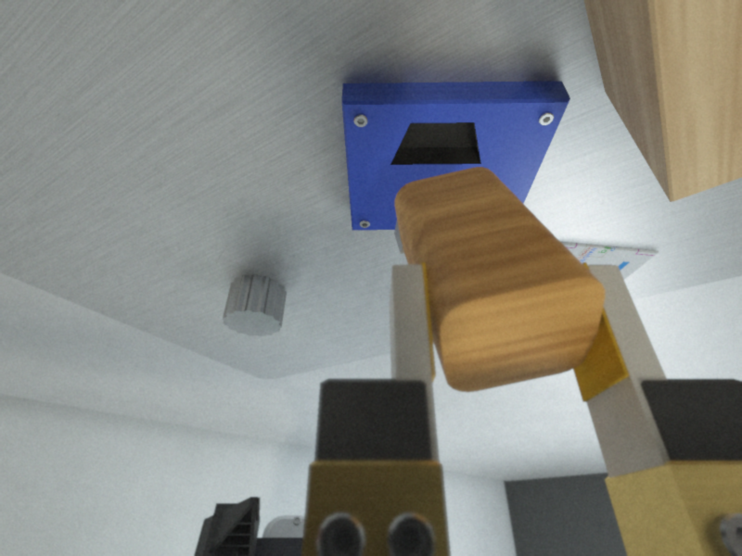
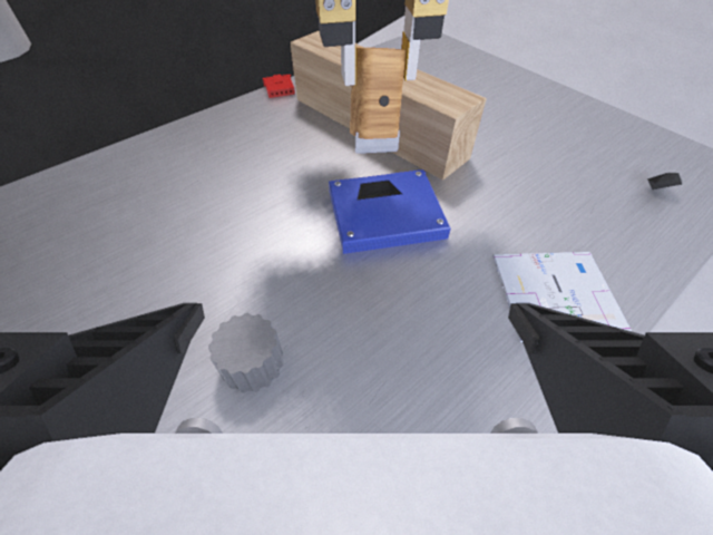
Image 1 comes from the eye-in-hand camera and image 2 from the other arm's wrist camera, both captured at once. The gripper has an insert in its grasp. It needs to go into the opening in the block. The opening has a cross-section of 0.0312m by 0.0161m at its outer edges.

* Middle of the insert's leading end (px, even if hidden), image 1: (438, 199)
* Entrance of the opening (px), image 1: (438, 144)
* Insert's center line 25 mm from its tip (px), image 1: (466, 246)
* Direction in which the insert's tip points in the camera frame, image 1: [-0.11, -0.59, 0.80]
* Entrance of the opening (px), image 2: (377, 189)
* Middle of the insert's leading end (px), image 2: (372, 149)
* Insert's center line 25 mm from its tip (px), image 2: (375, 106)
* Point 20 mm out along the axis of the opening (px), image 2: (378, 164)
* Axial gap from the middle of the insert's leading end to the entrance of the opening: 28.6 mm
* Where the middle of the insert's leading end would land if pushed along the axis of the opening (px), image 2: (371, 186)
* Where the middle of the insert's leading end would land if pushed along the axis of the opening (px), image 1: (429, 134)

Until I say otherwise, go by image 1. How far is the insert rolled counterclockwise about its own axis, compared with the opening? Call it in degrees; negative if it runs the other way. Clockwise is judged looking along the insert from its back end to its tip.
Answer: 9

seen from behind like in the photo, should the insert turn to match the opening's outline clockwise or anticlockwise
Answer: clockwise

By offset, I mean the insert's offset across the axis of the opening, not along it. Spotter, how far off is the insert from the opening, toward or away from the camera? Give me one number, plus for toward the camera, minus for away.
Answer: +4.6 mm

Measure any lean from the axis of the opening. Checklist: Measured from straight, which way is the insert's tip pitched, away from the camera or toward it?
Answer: The tip is pitched 18° away from the camera.

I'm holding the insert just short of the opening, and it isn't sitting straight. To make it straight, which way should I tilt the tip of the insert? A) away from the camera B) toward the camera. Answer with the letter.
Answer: B

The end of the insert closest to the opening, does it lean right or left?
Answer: It leans left.

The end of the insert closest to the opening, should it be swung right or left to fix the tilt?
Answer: It should be swung right.

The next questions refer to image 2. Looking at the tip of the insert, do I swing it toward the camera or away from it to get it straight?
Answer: Away
